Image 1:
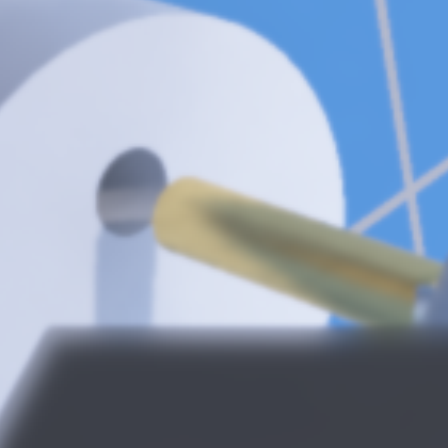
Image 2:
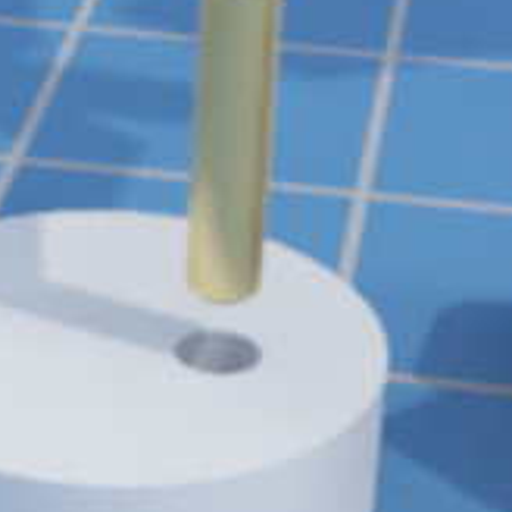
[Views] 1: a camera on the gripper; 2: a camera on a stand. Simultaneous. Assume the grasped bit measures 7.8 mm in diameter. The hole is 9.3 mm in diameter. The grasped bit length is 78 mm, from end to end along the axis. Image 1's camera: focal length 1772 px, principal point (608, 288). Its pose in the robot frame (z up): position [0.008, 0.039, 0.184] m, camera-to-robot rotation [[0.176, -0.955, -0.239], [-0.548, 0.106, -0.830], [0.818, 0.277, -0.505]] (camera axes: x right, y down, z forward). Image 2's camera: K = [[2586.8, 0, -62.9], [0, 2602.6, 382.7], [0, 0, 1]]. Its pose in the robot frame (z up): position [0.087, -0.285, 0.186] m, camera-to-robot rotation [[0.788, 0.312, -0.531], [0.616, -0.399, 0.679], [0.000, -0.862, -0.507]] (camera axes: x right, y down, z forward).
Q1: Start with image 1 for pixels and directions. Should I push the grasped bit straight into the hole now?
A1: Yes. It's lined up and straight, so slide it straight in.
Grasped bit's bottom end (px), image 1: (177, 212)
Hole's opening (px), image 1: (132, 192)
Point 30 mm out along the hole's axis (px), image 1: (356, 274)
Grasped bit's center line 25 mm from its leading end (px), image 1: (369, 282)
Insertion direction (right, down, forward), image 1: [-0.82, -0.28, 0.50]
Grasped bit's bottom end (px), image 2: (222, 289)
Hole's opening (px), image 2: (217, 352)
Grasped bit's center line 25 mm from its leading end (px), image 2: (237, 63)
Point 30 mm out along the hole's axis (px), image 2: (234, 85)
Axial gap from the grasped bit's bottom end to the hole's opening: 7.1 mm
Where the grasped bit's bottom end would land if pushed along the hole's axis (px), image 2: (219, 350)
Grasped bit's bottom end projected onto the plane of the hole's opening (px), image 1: (128, 194)
